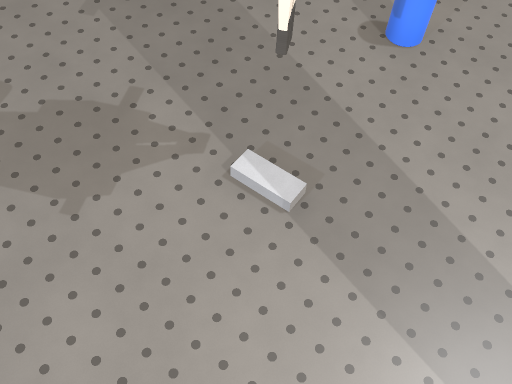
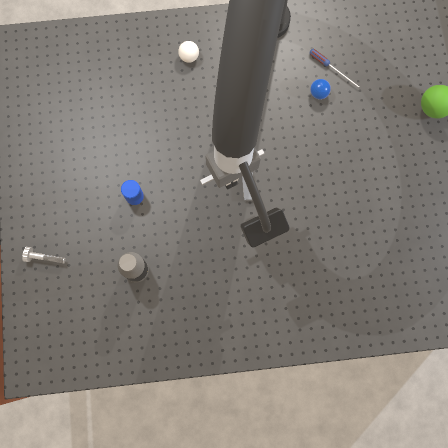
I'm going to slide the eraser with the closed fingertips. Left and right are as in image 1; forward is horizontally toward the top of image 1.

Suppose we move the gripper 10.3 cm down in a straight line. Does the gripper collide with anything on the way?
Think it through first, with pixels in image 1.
Path of the gripper's tip: (283, 45) to (273, 146)
Height above the table: 9.7 cm to -0.6 cm
After 9.7 cm, a finger hits the table at (273, 132).
Answer: Yes.
